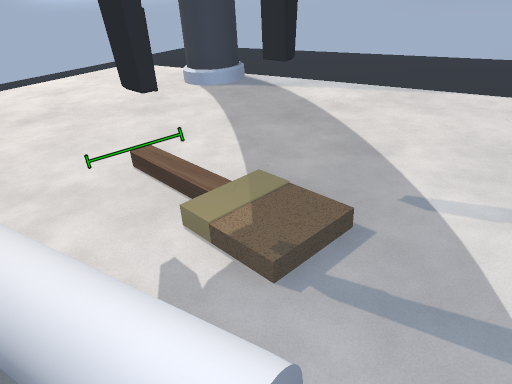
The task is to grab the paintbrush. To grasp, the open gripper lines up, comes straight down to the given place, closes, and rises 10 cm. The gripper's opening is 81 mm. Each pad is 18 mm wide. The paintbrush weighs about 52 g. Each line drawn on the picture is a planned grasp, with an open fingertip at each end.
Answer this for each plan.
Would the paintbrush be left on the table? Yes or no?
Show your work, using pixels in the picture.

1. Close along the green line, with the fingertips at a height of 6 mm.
Open fingertips: [87, 161] and [181, 134]
Way in: clear.
Between the pads: nothing. They close 5 mm to the side of it.
Answer: Yes
